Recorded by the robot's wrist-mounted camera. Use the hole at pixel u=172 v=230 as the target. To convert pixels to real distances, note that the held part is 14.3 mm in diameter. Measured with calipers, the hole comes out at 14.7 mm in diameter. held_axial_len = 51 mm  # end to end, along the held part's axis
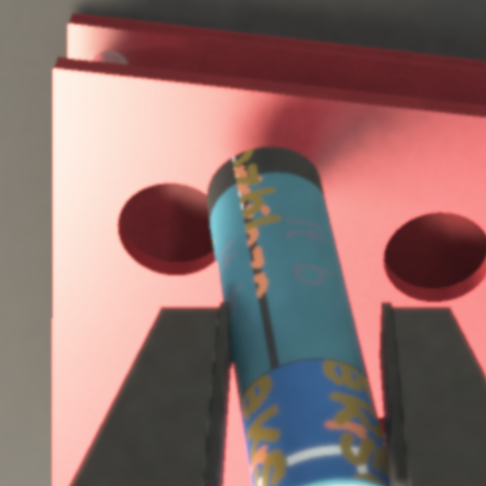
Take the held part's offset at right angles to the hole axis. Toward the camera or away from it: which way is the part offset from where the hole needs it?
Toward

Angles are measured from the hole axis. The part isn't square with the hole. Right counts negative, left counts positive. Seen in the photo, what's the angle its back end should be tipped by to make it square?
10°

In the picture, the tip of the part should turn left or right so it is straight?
right

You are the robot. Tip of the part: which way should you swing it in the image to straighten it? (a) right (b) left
a

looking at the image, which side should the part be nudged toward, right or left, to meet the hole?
left

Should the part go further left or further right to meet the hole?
left

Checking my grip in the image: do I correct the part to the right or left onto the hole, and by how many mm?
Left, 11.0 mm

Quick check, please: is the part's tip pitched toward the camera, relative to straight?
Yes
